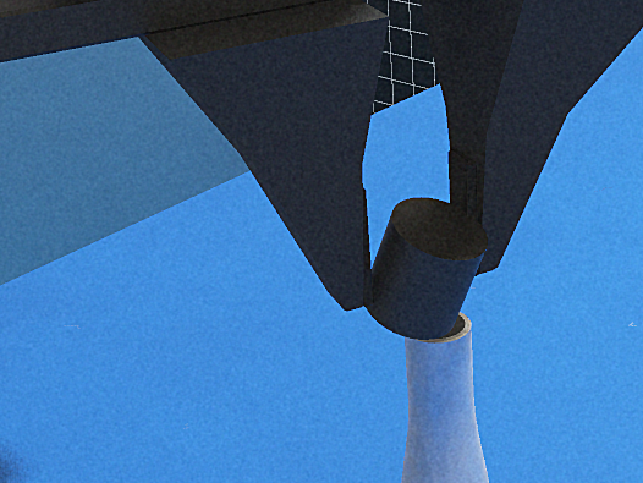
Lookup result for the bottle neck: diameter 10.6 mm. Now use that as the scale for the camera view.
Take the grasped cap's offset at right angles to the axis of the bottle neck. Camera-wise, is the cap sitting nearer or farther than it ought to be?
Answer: nearer
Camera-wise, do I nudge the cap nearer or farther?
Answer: farther
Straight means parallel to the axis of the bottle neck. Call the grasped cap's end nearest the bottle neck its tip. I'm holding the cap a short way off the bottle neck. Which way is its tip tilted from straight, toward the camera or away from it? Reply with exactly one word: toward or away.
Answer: away
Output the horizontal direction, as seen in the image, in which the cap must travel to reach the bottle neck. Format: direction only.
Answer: right
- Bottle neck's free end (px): (437, 324)
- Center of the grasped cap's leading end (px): (408, 307)
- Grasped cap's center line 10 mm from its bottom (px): (428, 258)
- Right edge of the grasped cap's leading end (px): (454, 318)
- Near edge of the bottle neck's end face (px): (438, 342)
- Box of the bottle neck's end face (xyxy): [403, 307, 471, 342]
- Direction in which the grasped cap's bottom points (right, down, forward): [-0.28, 0.80, 0.53]
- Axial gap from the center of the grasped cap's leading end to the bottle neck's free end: 0.42 cm
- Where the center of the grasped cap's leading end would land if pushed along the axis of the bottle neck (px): (409, 331)
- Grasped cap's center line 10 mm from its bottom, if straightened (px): (405, 250)
